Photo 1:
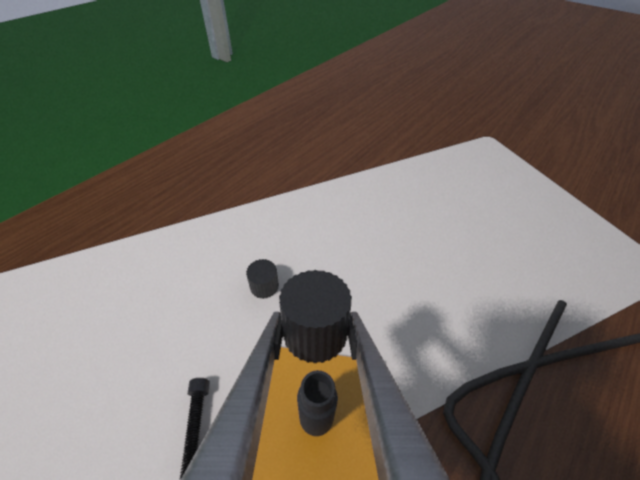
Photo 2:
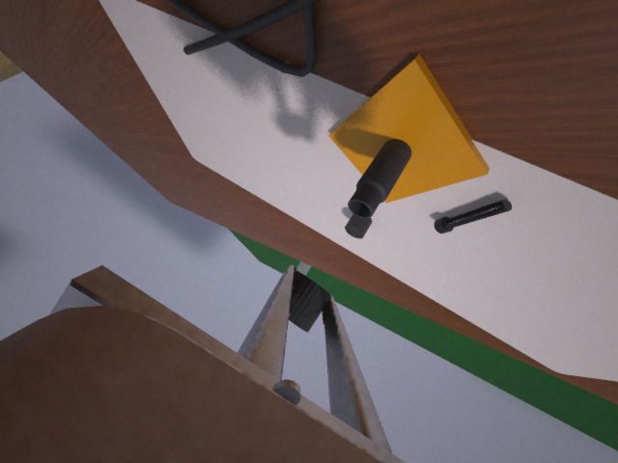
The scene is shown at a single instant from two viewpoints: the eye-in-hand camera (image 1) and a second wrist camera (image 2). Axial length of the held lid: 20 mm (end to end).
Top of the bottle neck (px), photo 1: (317, 387)
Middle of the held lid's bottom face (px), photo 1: (315, 333)
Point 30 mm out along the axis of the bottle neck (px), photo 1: (318, 364)
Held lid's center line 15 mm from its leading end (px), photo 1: (315, 307)
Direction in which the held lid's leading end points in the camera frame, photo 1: [0.00, 0.74, 0.67]
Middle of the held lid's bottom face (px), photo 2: (313, 283)
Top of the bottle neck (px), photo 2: (359, 209)
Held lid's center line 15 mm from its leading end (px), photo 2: (296, 308)
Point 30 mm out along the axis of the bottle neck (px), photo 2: (334, 249)
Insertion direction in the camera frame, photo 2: [0.54, -0.75, 0.38]
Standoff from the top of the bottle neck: 51 mm
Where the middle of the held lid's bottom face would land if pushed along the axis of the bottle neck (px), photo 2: (358, 212)
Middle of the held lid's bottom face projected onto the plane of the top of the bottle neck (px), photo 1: (314, 380)

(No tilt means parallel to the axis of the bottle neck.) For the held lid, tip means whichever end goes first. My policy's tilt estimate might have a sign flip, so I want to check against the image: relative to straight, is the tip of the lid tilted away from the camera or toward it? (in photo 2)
The tip is tilted toward the camera.

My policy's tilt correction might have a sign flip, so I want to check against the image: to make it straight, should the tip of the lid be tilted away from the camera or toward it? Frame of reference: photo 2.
The tip should be tilted away from the camera.

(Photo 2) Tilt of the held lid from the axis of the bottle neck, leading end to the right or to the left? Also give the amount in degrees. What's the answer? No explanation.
2 deg right

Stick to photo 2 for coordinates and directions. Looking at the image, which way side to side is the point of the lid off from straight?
Right

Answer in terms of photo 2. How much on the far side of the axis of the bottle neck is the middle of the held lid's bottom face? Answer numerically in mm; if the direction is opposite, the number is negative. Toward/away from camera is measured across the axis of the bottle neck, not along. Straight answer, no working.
+4

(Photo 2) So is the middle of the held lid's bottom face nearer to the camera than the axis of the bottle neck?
No
